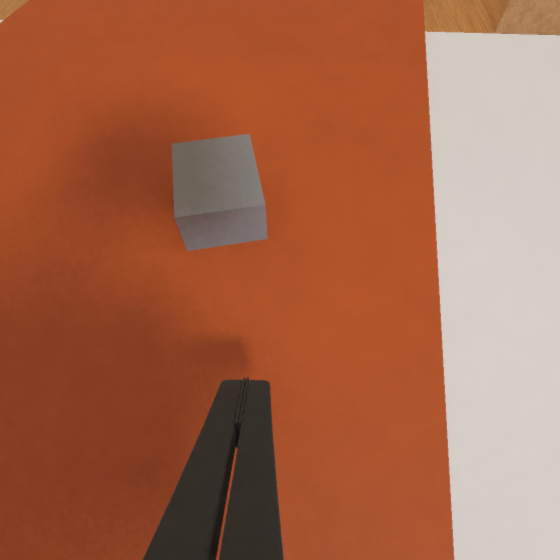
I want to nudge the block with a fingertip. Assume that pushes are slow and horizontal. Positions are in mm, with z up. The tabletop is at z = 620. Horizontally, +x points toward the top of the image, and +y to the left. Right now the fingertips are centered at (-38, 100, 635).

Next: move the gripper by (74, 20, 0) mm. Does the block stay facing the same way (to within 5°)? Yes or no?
No

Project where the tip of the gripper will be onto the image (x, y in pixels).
(203, 190)

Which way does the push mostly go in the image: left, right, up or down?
up

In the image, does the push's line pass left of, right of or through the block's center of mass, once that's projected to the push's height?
Left of it
